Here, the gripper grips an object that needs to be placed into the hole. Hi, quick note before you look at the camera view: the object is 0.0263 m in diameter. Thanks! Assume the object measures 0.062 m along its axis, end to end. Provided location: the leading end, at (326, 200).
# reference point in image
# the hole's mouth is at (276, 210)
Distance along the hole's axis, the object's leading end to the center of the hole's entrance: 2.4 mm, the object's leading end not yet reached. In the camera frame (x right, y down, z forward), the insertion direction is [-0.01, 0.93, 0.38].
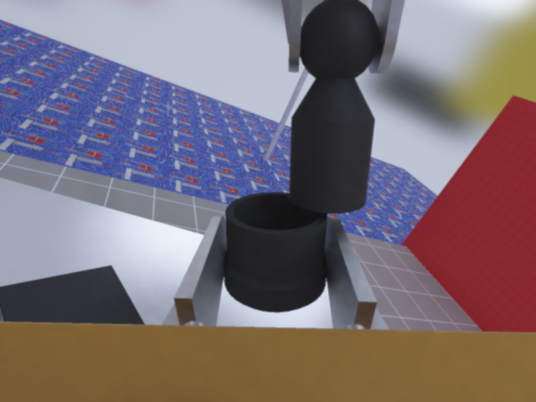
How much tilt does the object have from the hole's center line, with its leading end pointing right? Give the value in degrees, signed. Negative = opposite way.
1
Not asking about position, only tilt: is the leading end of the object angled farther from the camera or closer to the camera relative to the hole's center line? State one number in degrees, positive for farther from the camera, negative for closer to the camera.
-3
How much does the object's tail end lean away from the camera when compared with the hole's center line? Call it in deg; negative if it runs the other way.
3
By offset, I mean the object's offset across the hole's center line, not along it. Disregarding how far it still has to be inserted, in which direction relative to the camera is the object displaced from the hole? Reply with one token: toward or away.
away
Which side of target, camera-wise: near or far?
Far.
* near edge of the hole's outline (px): (271, 229)
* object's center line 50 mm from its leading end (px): (337, 42)
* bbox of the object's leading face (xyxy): [290, 189, 364, 213]
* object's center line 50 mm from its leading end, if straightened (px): (340, 41)
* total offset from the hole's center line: 17.9 mm
